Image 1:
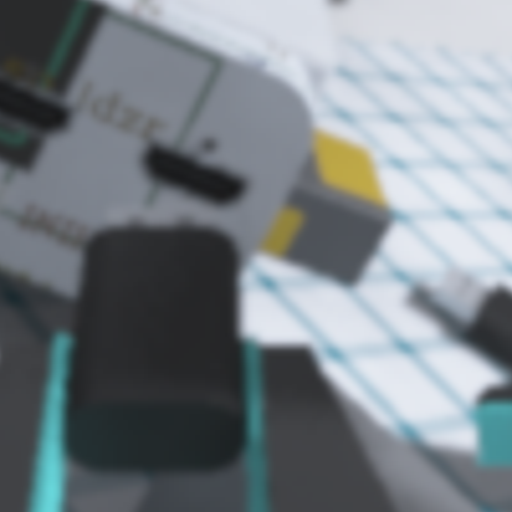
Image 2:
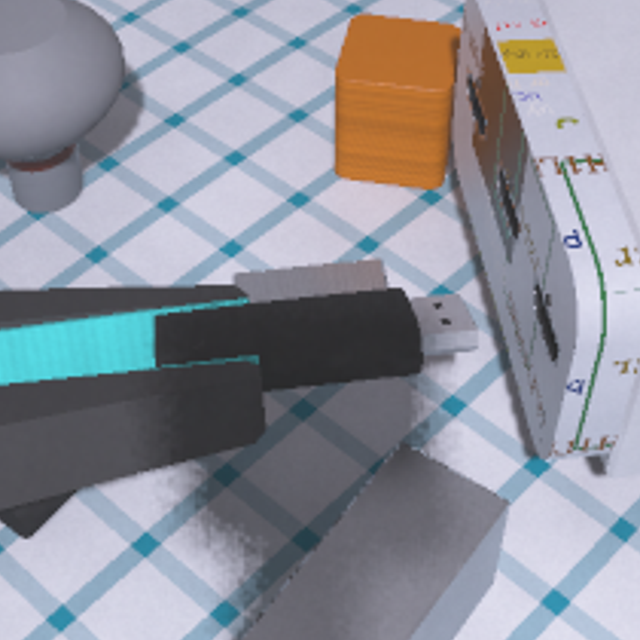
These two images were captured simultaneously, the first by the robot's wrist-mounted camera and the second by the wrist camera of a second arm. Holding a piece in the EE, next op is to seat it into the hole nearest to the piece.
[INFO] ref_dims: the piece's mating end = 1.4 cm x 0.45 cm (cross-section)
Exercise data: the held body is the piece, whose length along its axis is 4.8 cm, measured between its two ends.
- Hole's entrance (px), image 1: x=193, y=177
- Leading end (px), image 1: x=162, y=220
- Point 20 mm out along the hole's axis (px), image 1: x=193, y=248
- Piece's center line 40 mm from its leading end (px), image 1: x=155, y=395
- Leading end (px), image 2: x=469, y=324
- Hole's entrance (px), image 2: x=545, y=323
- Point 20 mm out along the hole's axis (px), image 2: x=416, y=335
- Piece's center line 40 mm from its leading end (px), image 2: x=209, y=352
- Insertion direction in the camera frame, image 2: [0.99, -0.12, 0.12]
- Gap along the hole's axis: 11 mm
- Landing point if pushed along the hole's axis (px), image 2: x=538, y=317
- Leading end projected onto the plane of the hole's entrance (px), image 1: x=164, y=182

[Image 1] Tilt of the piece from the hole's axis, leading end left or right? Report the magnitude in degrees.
0°

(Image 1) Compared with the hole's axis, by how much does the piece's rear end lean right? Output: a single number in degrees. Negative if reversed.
0

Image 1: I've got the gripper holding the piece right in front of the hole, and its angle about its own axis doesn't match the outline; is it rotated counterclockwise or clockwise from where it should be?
It's rotated 25° counterclockwise from where it should be.

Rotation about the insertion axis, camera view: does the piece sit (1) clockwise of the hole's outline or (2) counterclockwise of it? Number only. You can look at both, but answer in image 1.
2

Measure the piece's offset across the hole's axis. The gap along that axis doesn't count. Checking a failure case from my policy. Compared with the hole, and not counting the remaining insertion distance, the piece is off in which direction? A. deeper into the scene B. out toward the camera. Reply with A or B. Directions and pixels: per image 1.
A

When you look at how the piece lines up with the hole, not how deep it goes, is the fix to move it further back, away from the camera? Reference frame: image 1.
No
